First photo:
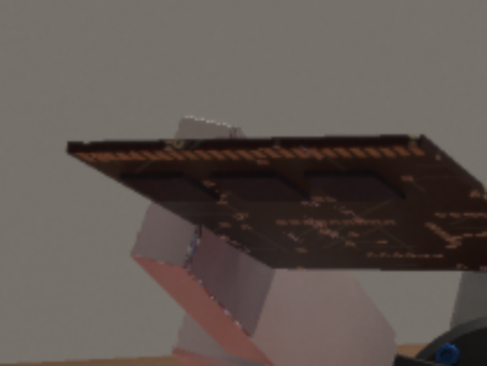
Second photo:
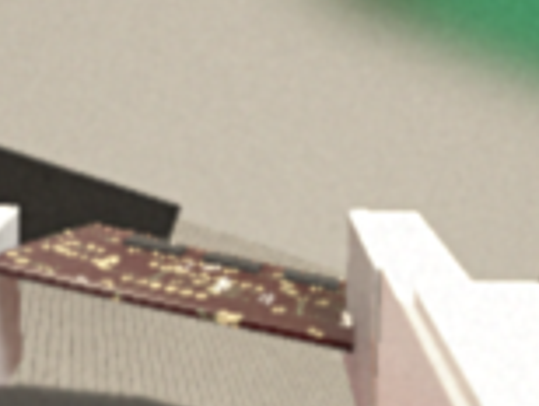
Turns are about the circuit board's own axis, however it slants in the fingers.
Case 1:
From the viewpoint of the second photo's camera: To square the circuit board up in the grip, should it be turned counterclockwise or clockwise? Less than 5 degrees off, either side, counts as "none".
Counterclockwise
